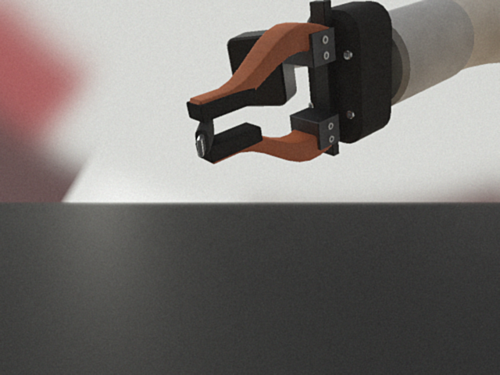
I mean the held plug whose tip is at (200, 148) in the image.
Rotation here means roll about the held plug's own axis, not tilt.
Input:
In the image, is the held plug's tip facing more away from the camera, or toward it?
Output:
Toward
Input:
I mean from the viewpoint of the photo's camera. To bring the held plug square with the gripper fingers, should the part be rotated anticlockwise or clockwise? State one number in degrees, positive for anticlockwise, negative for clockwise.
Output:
4.7
